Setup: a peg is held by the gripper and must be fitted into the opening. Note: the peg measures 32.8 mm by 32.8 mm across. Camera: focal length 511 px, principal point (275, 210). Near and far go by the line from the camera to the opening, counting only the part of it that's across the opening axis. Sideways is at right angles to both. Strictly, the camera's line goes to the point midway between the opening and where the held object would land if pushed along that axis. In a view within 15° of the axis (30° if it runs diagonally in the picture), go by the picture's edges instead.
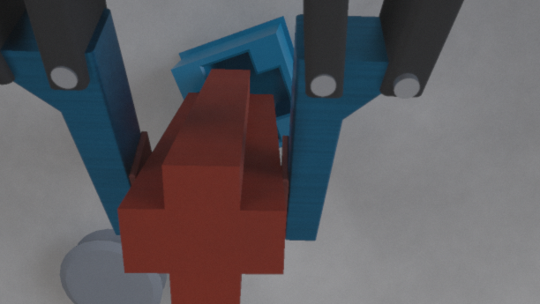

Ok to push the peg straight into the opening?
No. Tilt the peg's back end 3.6° to the left and 6.6° further from the camera, pivoting on its leading end. Twist it 20.7° anticlockwise, as seen from its back end. Shift the peg 0.3 cm to the right and 0.4 cm nearer to the camera. Then push it straight in.
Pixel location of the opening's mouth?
(242, 104)
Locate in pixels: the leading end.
(231, 112)
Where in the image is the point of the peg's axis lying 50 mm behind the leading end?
(222, 151)
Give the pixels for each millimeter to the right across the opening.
2.6
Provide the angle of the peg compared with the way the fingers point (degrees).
63.9°
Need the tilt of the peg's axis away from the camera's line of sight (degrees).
14.2°
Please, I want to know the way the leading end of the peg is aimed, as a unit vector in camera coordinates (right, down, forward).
[-0.03, -0.42, 0.91]
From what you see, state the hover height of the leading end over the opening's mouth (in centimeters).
0.2 cm
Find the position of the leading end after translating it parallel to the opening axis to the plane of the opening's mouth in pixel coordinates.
(232, 110)
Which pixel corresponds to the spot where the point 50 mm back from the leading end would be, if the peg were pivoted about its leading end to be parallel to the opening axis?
(206, 163)
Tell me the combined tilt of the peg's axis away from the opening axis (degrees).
7.5°
